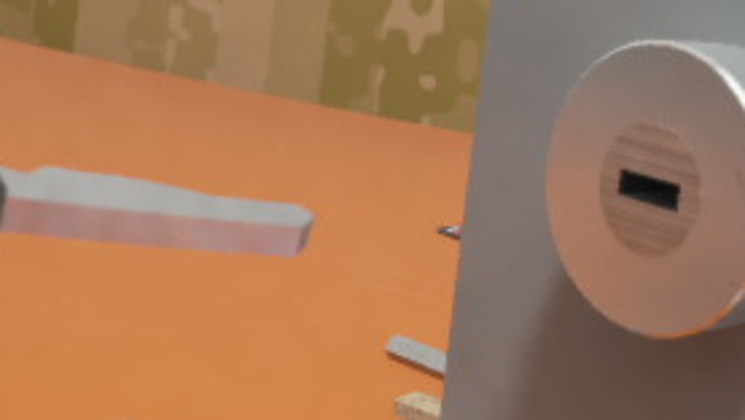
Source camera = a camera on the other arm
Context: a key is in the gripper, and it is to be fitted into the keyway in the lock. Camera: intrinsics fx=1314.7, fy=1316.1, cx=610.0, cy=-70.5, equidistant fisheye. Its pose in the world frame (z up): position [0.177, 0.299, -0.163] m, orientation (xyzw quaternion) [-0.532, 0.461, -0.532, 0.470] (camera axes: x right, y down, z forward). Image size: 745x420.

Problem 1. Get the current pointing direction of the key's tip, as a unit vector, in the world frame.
[0.73, -0.67, -0.11]
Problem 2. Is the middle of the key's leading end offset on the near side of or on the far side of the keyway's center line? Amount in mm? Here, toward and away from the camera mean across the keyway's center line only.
near side, 0.5 mm
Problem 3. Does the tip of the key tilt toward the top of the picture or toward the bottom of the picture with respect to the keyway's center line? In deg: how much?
down, 6 deg
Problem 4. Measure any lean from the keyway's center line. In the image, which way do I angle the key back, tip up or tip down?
Tip up
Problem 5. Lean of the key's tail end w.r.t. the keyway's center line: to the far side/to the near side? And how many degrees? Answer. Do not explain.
near side, 2 deg
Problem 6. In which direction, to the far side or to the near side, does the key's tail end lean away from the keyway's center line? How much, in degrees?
near side, 2 deg
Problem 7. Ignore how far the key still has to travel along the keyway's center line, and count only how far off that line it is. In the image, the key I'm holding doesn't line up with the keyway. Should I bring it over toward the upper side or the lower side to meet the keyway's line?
upper
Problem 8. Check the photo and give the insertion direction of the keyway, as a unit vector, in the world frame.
[0.73, -0.68, 0.00]
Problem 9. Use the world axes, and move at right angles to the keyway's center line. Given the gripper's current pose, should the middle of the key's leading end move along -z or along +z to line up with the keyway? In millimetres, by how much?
+z, 1.0 mm
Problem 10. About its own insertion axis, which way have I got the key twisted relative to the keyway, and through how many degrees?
Clockwise, through 7 degrees.
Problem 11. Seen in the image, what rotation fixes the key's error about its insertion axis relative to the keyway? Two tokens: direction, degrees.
anticlockwise 7
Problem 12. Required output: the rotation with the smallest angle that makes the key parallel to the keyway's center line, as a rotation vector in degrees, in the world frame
[-4, -5, 0]
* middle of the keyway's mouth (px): (648, 189)
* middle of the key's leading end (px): (302, 225)
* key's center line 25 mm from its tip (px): (20, 196)
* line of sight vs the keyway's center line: 41 deg
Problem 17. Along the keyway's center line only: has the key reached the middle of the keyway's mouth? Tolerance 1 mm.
no
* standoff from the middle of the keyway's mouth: 43.3 mm
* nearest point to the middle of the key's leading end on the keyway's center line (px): (298, 210)
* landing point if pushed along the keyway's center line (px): (653, 201)
